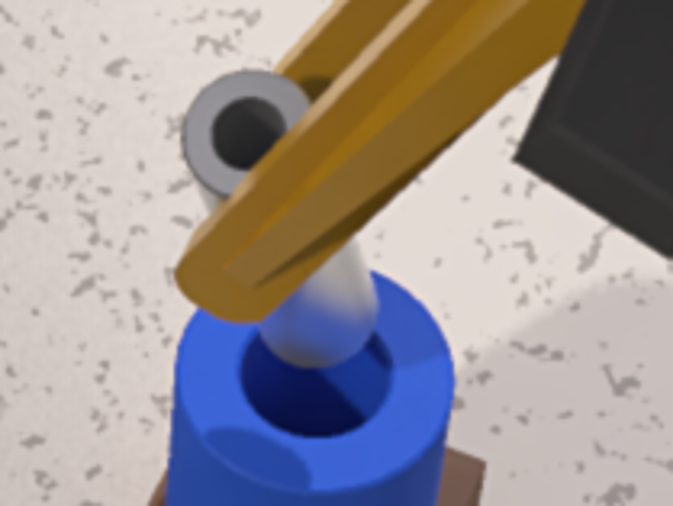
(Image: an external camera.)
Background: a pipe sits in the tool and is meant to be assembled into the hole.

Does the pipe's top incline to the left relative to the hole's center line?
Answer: Yes

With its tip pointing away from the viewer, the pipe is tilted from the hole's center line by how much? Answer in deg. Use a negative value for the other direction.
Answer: 18
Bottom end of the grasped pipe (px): [316, 308]
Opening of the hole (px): [315, 372]
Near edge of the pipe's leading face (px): [312, 368]
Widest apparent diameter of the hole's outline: 149 px
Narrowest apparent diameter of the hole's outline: 125 px
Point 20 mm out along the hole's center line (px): [327, 259]
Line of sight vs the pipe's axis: 17°
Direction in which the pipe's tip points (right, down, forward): [0.16, 0.18, 0.97]
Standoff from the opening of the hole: 11.1 mm
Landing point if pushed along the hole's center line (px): [309, 370]
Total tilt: 20°
